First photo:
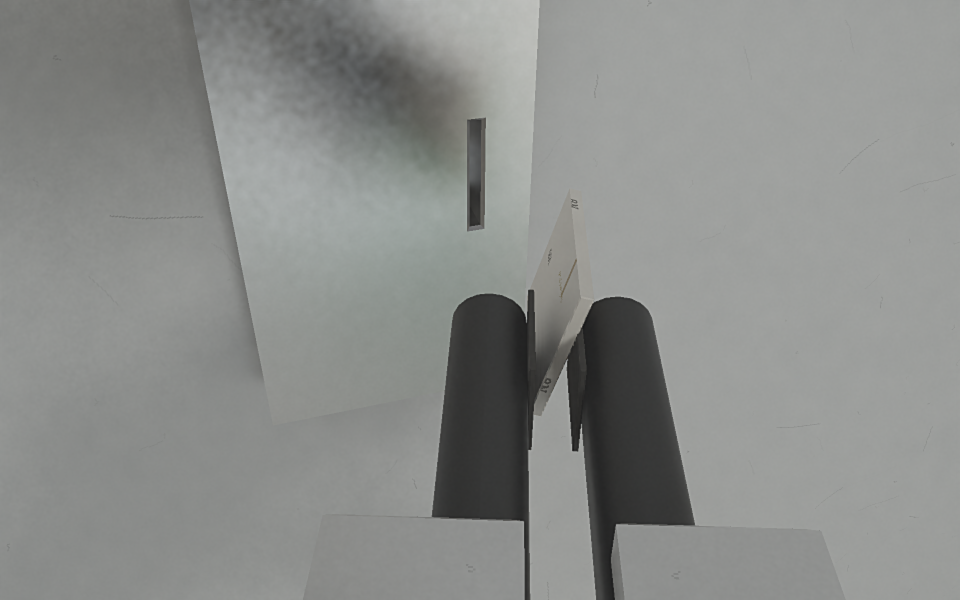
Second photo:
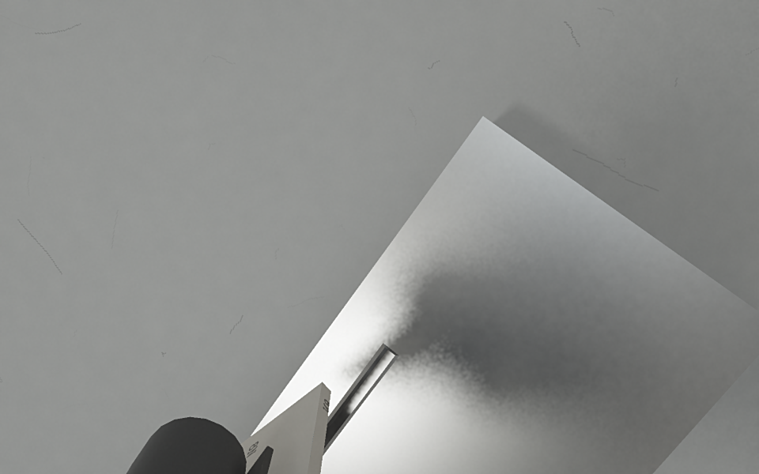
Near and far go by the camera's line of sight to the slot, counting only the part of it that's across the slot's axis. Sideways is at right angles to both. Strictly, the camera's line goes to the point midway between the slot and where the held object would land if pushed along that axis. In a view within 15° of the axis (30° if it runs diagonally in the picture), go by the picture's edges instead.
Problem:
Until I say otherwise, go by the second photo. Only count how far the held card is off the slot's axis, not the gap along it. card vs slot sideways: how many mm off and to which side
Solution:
5 mm, left
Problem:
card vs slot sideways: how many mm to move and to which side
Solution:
5 mm, right
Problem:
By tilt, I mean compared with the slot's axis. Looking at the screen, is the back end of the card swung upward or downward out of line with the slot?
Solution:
downward
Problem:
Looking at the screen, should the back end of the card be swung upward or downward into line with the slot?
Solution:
upward
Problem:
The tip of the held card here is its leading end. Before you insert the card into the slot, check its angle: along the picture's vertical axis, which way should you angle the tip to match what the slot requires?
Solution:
Down
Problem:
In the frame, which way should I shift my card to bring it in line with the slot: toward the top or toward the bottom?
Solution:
bottom
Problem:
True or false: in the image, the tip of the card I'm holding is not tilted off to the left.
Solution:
False
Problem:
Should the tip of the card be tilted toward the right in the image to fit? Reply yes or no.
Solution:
yes
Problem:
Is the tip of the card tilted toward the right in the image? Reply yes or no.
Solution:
no
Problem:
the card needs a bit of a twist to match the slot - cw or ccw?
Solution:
ccw
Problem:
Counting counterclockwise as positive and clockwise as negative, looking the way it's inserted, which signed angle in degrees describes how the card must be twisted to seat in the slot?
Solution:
16°
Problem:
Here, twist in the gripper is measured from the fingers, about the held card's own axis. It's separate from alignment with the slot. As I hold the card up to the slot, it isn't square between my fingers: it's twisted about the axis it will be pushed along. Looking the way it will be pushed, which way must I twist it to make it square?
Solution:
Counterclockwise
